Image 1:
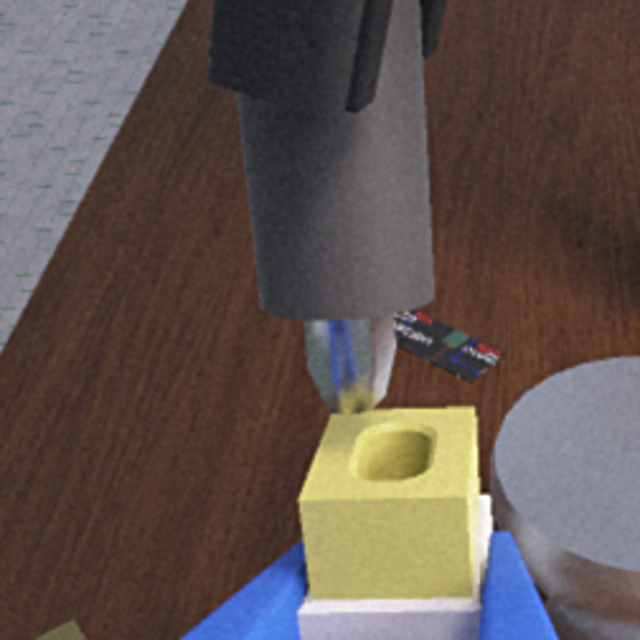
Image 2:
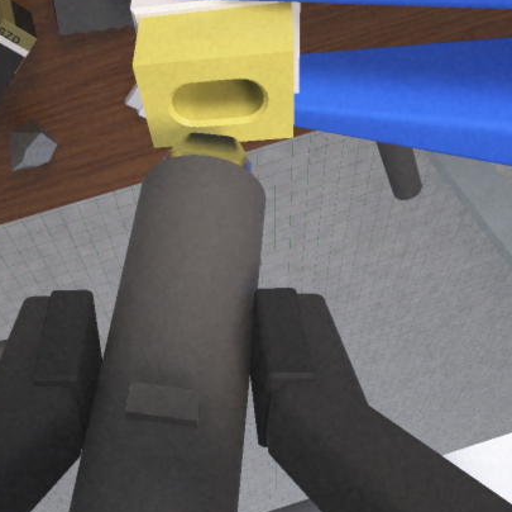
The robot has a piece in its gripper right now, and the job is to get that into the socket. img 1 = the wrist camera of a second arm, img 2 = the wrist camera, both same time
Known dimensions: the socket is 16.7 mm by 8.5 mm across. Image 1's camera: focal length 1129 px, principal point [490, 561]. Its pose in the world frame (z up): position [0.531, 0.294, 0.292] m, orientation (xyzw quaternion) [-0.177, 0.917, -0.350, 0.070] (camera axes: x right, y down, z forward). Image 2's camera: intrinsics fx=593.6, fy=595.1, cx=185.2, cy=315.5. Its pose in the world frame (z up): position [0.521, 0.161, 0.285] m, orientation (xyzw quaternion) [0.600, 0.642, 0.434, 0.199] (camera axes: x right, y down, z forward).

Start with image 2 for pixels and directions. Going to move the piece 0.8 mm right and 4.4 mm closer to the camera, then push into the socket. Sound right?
Not yet. Tilt the piece's tail end 4.5° right, pivoting on its tip. Roll it 8.7° counterclockwise, as seen from its tail end. Then make that move, and slide it straight in.

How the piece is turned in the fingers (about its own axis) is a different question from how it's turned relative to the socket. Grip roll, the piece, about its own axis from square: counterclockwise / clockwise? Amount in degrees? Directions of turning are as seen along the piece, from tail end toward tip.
0.1° counterclockwise
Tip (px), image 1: [357, 401]
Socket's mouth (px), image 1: [394, 449]
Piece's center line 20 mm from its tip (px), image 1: [342, 231]
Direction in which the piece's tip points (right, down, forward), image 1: [0.03, 0.91, 0.41]
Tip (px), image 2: [211, 145]
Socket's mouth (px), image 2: [217, 103]
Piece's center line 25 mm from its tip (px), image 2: [193, 258]
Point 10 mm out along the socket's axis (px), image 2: [215, 144]
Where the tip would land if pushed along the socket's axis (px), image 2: [212, 122]
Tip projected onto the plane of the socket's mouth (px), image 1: [361, 446]

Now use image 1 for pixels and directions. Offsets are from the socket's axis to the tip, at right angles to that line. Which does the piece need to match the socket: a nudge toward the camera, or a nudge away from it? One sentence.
It needs a nudge toward the camera.

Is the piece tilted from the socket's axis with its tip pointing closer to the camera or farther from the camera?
Closer
